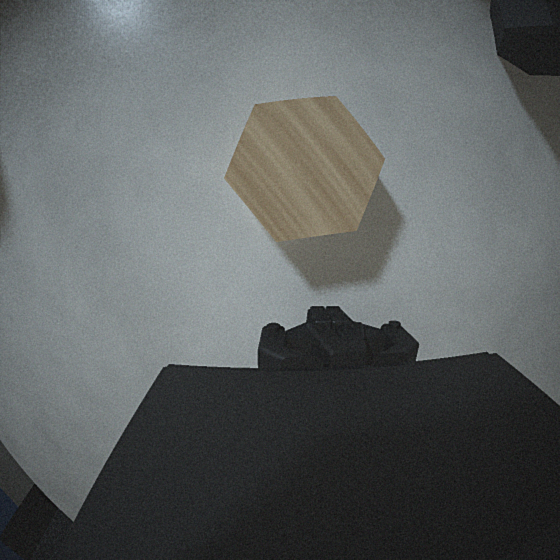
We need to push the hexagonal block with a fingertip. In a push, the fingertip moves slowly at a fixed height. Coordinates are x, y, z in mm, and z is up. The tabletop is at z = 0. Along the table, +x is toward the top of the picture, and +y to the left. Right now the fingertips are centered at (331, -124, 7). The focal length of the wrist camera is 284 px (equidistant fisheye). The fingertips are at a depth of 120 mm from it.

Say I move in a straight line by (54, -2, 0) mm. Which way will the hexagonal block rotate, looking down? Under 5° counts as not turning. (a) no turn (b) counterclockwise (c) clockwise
b

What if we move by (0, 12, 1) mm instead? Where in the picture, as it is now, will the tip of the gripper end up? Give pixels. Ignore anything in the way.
(295, 333)
